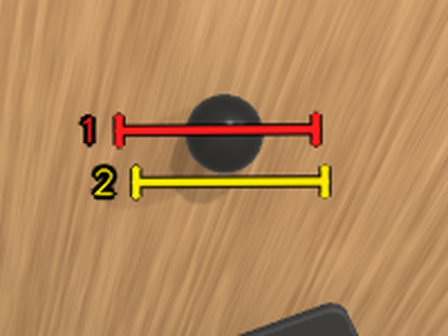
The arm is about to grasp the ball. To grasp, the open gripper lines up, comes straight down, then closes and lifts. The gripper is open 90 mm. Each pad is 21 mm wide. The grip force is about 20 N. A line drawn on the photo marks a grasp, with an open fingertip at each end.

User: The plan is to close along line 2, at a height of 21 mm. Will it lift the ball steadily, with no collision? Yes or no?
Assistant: No
